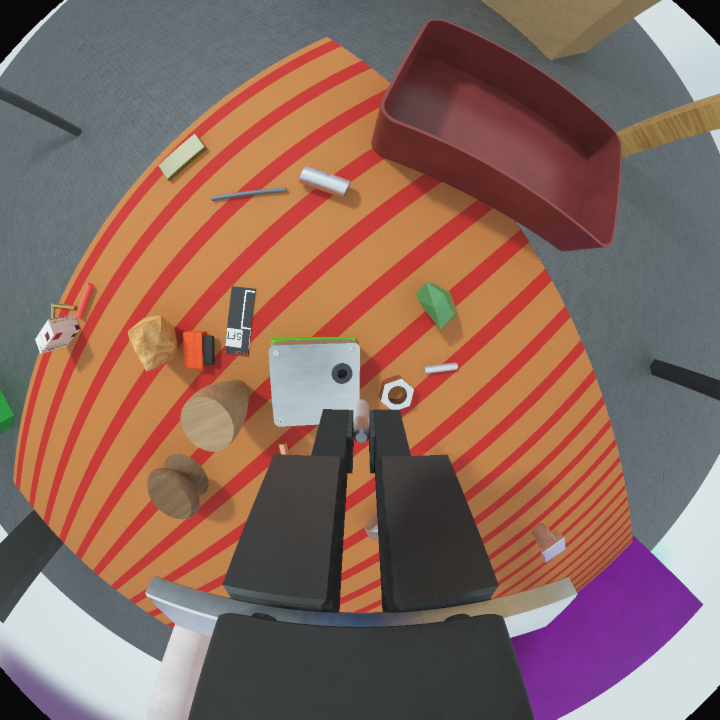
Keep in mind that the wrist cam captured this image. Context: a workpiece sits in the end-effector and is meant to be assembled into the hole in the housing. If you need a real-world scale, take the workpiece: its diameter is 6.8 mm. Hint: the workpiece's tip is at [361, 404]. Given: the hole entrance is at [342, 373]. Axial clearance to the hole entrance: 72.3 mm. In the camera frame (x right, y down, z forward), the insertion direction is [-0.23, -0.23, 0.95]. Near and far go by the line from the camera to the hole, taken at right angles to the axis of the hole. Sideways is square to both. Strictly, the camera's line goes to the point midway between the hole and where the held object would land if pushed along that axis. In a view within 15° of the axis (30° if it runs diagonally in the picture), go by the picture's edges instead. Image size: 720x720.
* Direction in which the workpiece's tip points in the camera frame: [-0.02, -0.32, 0.95]
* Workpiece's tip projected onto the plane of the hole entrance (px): [341, 369]
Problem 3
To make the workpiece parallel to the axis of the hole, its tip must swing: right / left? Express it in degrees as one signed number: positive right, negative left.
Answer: -13.2
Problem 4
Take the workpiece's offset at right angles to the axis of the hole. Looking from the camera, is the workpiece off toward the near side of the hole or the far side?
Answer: Near side
